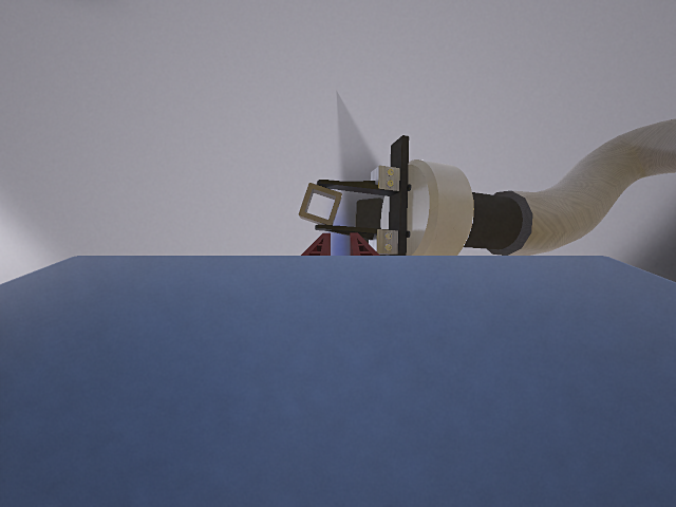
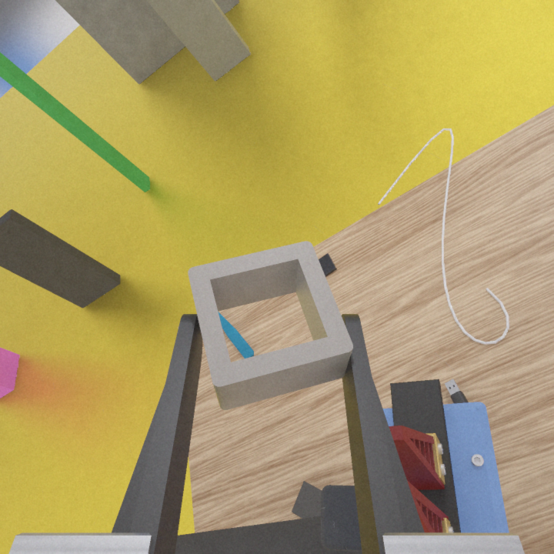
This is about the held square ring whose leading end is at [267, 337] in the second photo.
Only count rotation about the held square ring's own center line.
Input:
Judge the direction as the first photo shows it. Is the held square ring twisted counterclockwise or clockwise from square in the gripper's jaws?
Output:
clockwise

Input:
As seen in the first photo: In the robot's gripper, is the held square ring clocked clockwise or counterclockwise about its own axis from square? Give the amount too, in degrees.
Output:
16.0 degrees clockwise

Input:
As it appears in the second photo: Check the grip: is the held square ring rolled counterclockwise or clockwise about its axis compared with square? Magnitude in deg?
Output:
16.0 degrees counterclockwise

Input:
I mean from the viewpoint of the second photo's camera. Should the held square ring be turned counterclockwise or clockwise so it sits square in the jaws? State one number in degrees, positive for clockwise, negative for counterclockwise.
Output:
+16.0
